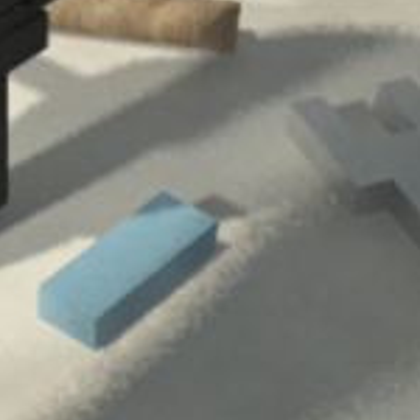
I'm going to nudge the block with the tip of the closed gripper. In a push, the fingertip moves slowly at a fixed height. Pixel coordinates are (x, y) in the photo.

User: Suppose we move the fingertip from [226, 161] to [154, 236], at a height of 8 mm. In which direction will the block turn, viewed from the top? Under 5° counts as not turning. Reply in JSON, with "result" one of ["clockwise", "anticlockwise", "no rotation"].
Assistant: {"result": "no rotation"}
